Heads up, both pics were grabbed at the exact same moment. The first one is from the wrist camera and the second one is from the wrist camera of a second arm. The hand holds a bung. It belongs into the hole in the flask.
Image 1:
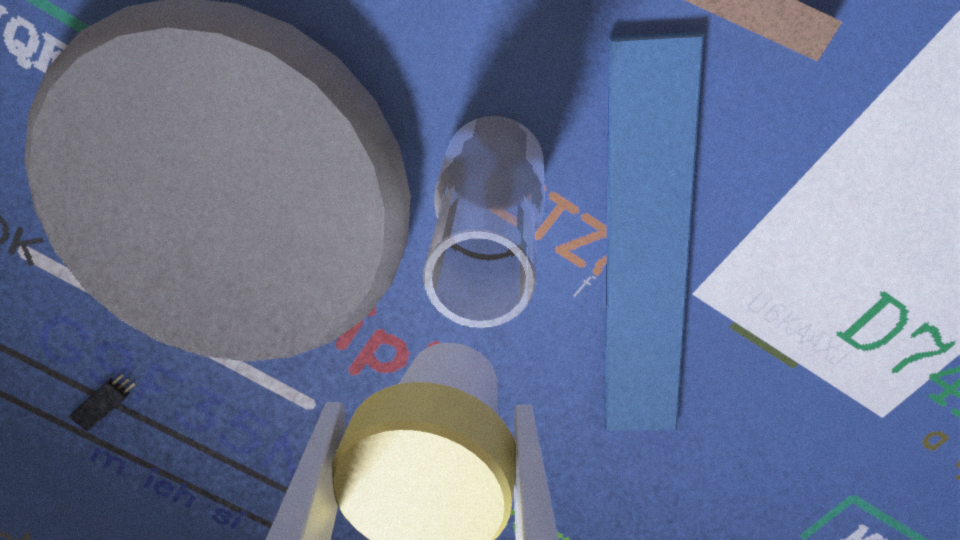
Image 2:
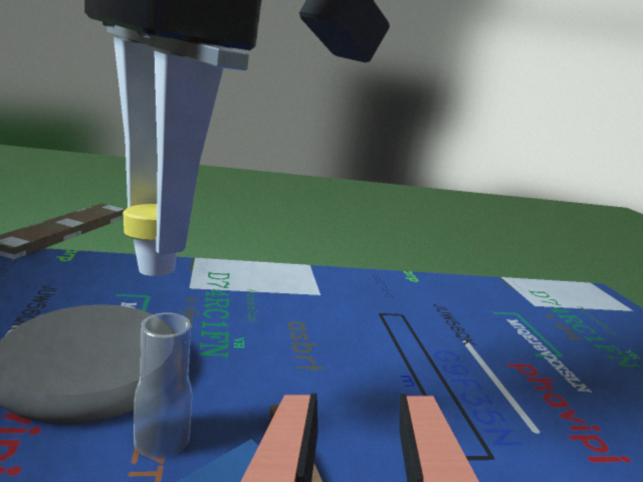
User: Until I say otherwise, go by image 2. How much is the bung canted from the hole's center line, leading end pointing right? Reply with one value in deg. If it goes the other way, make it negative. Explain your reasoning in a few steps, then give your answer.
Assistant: Leading end at (157, 269)
20 mm back along its center line: (156, 230)
If it were straight, that would be at (158, 231)
The difference has a component of 2.2 px left
At about 2.22 px/mm, that's 2.2 / 2.22 = 1.0 mm
Its tail end leans asin(1.0 / 20) = 3° that way, so its leading end points right
=> 3

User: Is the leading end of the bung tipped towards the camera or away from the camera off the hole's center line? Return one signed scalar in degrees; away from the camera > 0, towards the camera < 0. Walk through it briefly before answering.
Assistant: If it were straight, the bung would be seen about 66° from end-on
It's seen about 70° from end-on
Its tail end leans 70 - 66 = 4° away from the camera, so its leading end points towards the camera
=> -4

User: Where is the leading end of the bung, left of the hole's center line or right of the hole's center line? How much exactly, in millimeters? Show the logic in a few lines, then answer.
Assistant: Leading end at (157, 269), hole at (166, 324)
Gap along the axis ≈ 30.1 mm
Pushed straight in, it lands at (155, 323)
Its miss has a component of 10.9 px left
Scale that way ≈ 2.07 px/mm
Offset = 10.9 / 2.07 = 5.3 mm
=> 5.3 mm left

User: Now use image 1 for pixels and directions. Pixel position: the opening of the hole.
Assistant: (478, 280)

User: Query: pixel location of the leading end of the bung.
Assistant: (453, 379)

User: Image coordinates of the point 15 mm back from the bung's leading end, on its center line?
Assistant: (437, 432)

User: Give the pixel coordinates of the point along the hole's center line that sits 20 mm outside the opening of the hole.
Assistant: (472, 330)

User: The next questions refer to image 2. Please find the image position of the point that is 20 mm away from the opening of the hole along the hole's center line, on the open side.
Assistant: (167, 288)

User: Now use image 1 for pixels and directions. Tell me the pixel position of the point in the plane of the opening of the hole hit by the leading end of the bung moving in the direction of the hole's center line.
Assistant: (466, 298)

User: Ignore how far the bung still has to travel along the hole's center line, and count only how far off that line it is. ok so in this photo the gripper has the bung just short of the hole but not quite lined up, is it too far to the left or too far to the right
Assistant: too far to the left

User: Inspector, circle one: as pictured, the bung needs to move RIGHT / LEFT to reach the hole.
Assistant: Right
